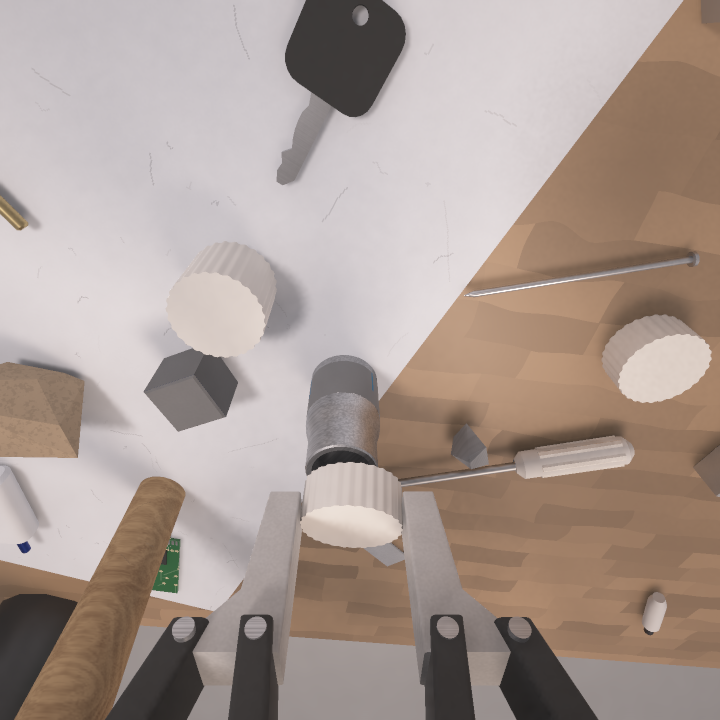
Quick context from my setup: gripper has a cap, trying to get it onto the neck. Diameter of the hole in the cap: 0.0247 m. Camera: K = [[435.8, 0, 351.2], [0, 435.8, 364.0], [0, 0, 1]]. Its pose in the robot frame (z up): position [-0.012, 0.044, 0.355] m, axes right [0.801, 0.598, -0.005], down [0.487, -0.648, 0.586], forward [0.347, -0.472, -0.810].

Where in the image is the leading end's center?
[353, 487]
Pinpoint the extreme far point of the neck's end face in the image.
[341, 493]
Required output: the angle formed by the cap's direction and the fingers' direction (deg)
18
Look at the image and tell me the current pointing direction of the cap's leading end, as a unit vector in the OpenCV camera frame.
[0.05, -0.73, 0.68]
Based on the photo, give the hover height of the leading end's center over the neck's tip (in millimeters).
3.1
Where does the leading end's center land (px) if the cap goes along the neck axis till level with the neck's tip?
[353, 479]
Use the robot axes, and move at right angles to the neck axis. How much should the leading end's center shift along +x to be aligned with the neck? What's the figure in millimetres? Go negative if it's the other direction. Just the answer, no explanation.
-5.2
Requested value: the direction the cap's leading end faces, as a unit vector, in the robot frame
[-0.07, 0.18, -0.98]
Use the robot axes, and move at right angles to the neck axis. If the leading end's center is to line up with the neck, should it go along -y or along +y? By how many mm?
0.8 mm +y
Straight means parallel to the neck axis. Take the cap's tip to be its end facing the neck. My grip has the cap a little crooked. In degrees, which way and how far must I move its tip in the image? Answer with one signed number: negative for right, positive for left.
3°
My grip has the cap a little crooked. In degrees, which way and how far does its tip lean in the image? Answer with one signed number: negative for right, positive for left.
-3°
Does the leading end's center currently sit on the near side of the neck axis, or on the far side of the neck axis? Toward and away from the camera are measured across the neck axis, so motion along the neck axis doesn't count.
far side
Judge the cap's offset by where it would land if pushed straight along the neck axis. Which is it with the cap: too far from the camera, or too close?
Too far from the camera, 3.7 mm.
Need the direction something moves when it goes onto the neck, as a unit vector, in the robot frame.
[0.00, 0.00, -1.00]
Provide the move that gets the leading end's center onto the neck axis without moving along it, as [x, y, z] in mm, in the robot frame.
[-5.2, 0.8, 0.0]
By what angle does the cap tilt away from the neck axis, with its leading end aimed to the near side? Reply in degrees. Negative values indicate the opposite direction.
11
